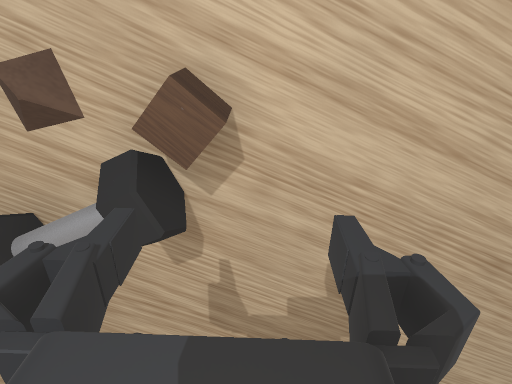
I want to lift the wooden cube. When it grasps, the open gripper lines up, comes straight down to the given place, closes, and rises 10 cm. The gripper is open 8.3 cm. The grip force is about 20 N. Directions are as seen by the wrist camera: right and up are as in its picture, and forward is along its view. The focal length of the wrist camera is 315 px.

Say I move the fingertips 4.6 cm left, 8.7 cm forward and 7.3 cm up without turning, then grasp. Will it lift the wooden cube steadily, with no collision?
Yes

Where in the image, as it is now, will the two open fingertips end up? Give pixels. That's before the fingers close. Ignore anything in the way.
(119, 111) and (235, 114)

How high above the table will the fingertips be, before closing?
1.0 cm

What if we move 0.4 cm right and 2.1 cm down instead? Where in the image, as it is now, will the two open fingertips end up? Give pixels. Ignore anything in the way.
(148, 277) and (340, 284)

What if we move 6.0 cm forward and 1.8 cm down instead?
(174, 247) and (307, 251)

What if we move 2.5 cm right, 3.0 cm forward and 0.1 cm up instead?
(207, 221) and (365, 226)

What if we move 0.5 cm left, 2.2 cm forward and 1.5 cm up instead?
(144, 194) and (309, 199)

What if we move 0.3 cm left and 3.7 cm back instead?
(85, 243) and (350, 252)

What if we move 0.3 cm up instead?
(138, 222) and (330, 228)
